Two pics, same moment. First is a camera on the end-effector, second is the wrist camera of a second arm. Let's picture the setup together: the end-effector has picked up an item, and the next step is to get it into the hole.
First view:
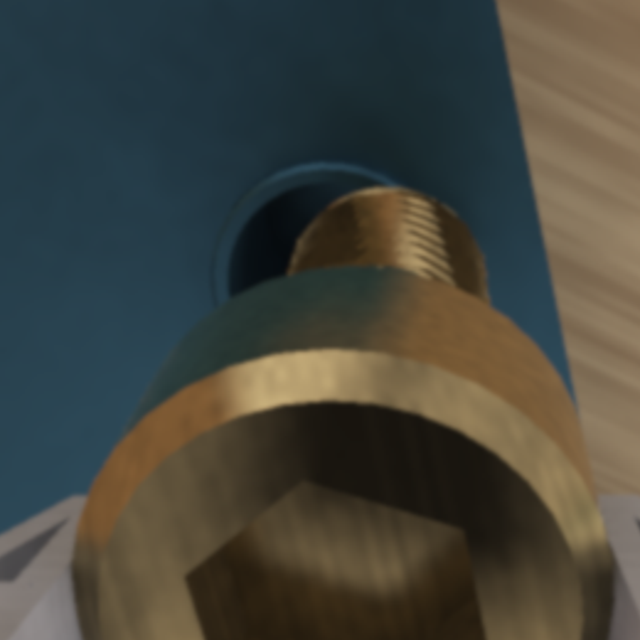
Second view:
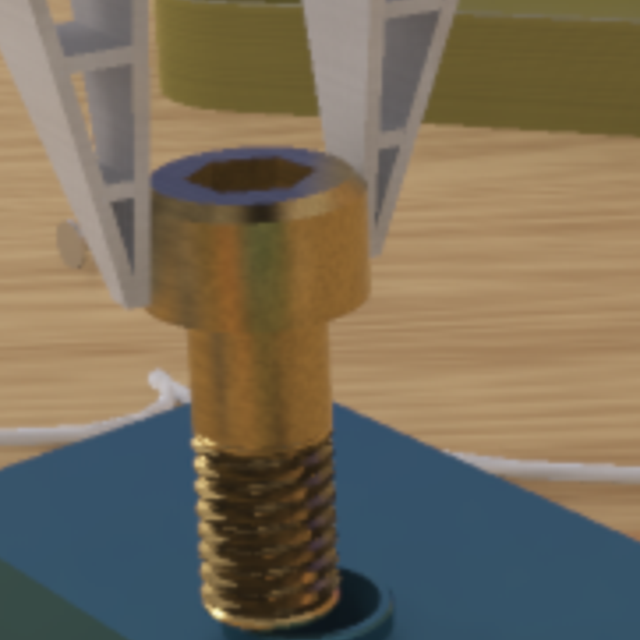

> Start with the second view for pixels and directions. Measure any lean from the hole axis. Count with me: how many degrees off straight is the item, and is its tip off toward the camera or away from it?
2 degrees, toward the camera.
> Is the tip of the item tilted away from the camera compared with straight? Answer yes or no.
no
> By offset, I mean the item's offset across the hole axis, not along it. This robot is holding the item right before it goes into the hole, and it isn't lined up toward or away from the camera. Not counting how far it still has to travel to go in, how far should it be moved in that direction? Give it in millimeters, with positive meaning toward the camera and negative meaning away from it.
-2.9 mm
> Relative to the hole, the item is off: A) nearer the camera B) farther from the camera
A
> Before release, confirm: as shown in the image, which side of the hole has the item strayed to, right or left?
Left
